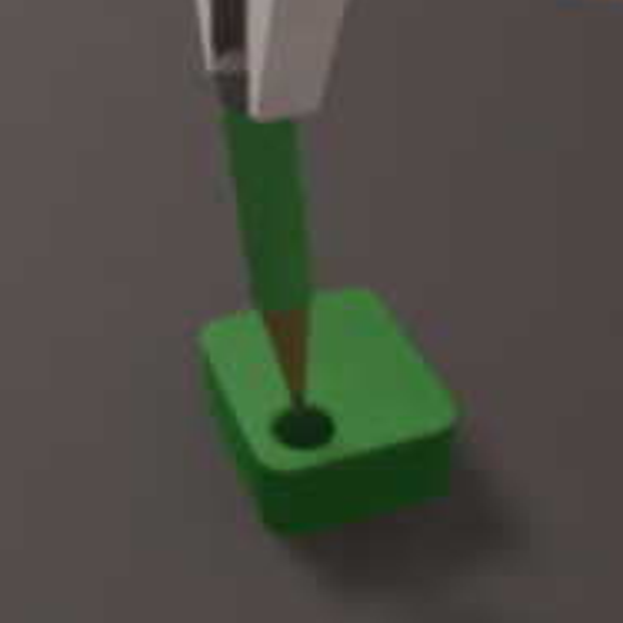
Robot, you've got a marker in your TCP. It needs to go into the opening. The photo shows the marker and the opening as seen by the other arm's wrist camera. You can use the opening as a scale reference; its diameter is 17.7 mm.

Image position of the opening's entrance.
(304, 426)
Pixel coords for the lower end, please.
(301, 418)
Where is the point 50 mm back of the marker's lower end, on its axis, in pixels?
(278, 262)
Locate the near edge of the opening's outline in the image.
(305, 447)
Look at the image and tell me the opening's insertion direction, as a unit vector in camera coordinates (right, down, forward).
[-0.03, 0.68, 0.73]
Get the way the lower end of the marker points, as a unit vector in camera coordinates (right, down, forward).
[0.06, 0.72, 0.69]
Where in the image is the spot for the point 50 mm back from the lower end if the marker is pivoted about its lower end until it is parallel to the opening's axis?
(295, 268)
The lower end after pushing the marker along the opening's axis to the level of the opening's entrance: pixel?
(301, 423)
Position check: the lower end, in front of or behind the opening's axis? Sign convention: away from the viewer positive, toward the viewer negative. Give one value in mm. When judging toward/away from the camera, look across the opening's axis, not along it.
+1.4
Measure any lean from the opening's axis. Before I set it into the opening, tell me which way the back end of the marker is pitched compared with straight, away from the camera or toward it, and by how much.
Away from the camera by 3.8°
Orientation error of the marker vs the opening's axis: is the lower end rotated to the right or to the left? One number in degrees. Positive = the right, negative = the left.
+4.7
